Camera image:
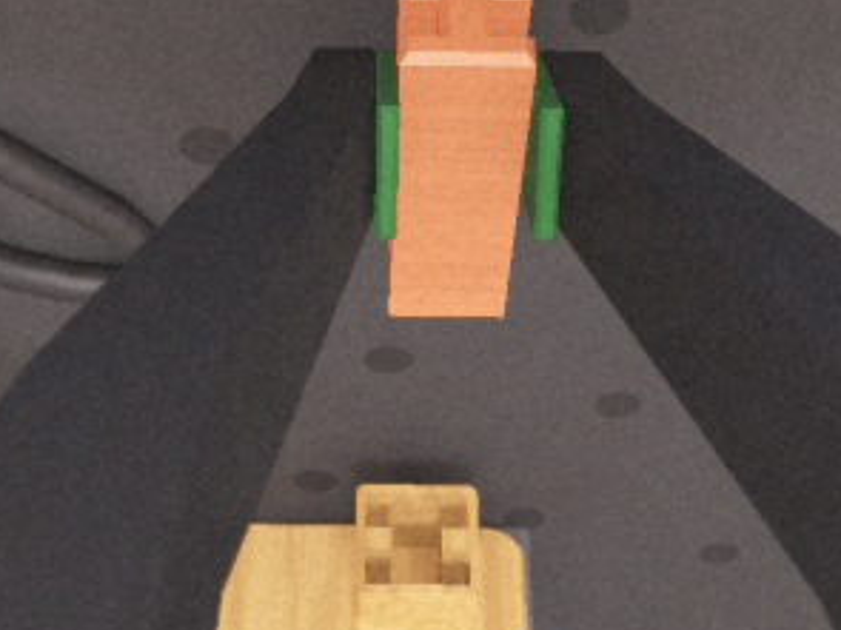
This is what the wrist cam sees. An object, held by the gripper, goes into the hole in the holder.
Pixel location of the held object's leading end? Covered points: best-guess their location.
(444, 276)

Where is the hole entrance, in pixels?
(417, 538)

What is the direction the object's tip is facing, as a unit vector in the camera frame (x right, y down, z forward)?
[-0.02, 0.58, 0.81]

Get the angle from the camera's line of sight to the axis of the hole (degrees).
29°

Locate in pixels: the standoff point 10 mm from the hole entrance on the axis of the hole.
(419, 502)

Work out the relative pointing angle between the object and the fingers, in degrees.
58°

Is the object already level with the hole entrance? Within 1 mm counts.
no

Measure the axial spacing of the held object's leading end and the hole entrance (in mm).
57.7 mm

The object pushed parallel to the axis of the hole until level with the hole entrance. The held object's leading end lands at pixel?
(423, 523)

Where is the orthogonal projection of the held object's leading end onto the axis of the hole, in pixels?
(436, 292)

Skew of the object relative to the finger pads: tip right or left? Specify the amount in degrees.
0°

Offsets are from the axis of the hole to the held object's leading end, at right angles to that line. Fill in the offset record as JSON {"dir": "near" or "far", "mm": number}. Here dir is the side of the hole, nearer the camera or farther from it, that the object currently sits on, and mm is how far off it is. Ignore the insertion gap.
{"dir": "far", "mm": 2.5}

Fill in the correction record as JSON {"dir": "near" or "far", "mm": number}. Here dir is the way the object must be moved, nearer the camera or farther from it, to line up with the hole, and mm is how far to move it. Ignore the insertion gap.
{"dir": "near", "mm": 2.5}

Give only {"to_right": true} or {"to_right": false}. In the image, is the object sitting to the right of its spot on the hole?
{"to_right": true}

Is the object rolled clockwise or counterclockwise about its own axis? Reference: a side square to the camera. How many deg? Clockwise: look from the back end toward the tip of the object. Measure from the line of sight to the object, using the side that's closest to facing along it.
counterclockwise, 5°
